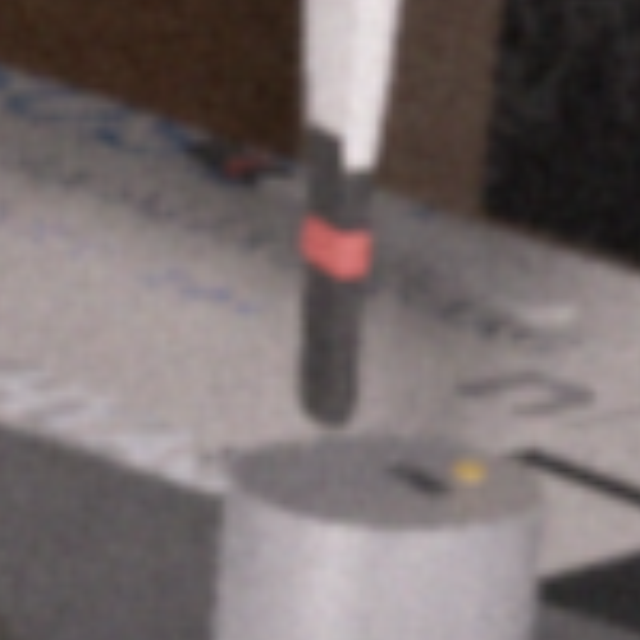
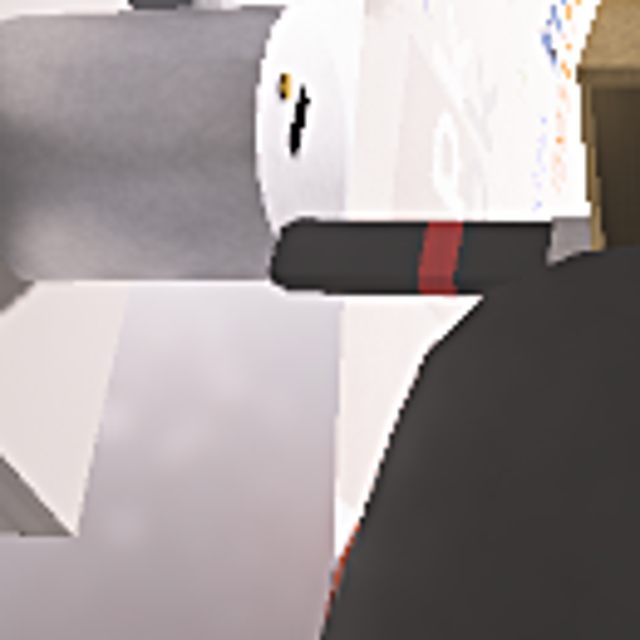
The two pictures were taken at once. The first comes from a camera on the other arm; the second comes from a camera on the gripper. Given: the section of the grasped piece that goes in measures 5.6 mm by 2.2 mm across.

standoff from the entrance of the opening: 1 mm
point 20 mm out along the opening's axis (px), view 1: (450, 175)
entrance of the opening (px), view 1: (418, 479)
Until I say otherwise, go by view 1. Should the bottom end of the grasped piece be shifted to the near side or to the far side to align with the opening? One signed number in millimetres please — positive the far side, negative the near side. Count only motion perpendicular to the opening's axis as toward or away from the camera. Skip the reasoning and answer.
-9
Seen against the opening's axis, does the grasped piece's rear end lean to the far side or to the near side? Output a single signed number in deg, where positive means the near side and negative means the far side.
1
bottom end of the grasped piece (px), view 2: (277, 254)
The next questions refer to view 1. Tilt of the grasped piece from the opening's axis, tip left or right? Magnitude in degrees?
right, 2°
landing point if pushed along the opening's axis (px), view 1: (324, 427)
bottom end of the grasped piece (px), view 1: (325, 420)
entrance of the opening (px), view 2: (298, 121)
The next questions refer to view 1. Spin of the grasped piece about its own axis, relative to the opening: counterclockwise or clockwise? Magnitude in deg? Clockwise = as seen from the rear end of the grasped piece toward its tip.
Unclear from this view: probably between 25° clockwise and 8° counterclockwise. I'd look again from closer, or from another side.
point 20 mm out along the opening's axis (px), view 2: (563, 115)
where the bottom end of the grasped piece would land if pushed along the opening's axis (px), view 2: (270, 255)
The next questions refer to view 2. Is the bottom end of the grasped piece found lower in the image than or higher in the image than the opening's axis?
lower
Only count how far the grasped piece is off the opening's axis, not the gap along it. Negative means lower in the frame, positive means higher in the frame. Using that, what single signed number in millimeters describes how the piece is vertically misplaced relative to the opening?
-9 mm
